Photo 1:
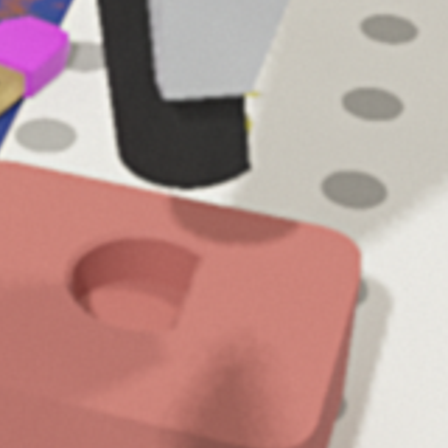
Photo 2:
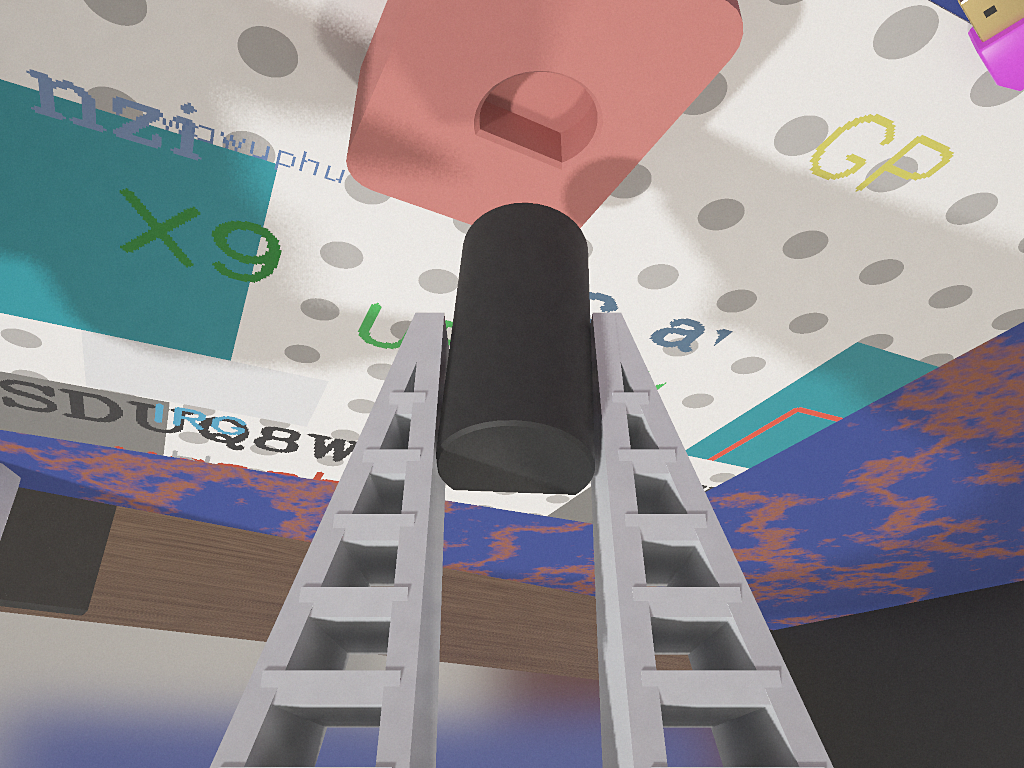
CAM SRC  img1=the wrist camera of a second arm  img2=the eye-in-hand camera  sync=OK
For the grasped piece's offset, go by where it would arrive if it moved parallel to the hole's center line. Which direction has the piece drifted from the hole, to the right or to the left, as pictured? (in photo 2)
It has drifted to the left.

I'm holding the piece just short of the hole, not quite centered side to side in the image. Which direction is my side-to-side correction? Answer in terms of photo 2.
Rightward.

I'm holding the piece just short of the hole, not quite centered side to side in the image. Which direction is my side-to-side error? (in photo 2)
Leftward.

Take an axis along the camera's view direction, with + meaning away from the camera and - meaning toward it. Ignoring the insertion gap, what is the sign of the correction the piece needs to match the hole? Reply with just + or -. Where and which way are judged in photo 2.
-

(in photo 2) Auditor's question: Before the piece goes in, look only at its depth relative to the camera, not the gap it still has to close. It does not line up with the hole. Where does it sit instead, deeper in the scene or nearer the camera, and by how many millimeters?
Deeper in the scene, 4.8 mm

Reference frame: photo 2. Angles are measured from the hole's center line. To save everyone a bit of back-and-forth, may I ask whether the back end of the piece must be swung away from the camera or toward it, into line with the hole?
Away

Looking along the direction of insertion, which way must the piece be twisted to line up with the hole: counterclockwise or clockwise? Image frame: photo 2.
clockwise

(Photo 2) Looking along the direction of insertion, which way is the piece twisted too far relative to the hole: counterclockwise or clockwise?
counterclockwise

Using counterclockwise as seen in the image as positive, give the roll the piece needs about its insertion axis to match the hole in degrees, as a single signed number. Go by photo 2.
-28

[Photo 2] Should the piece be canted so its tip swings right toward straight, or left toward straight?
Left
